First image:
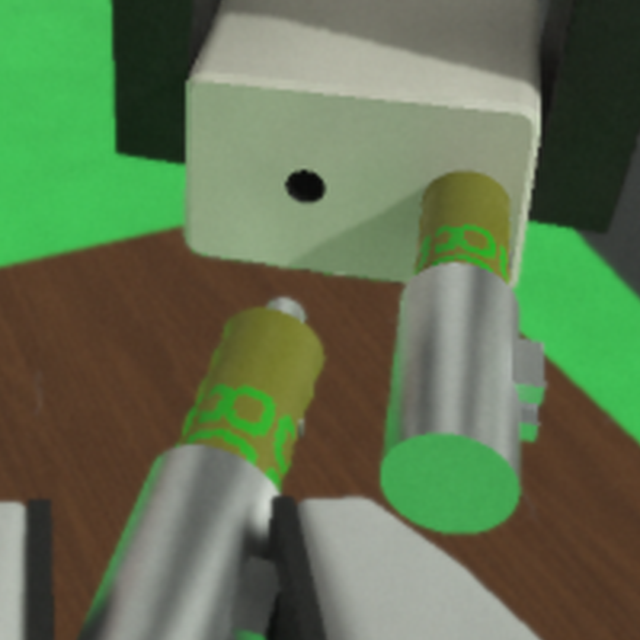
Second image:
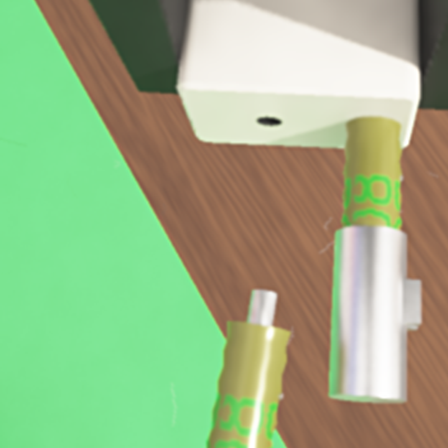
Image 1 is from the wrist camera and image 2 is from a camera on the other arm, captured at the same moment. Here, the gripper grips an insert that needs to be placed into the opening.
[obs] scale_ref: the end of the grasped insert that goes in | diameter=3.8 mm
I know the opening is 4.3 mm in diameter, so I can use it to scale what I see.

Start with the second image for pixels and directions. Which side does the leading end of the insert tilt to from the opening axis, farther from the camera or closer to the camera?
Closer

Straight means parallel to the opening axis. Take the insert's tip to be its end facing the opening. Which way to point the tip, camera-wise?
Away from the camera.
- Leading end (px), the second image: (264, 292)
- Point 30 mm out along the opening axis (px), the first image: (265, 352)
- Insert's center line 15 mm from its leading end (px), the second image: (247, 396)
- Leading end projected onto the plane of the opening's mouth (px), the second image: (277, 111)
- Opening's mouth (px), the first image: (305, 187)
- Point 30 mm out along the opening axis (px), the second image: (255, 299)
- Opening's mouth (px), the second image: (269, 121)
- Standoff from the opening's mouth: 2.97 cm
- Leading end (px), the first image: (286, 312)
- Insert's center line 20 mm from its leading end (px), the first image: (229, 462)

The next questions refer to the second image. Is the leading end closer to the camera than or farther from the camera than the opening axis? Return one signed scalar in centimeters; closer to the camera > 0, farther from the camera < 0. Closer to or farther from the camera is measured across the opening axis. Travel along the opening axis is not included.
0.51
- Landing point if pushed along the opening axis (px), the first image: (323, 152)
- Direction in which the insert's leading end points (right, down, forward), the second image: [0.16, -0.91, 0.38]

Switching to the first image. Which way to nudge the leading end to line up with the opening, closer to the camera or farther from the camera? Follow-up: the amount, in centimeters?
0.52 cm farther

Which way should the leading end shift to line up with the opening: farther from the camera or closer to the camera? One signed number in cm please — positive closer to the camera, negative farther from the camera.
-0.52
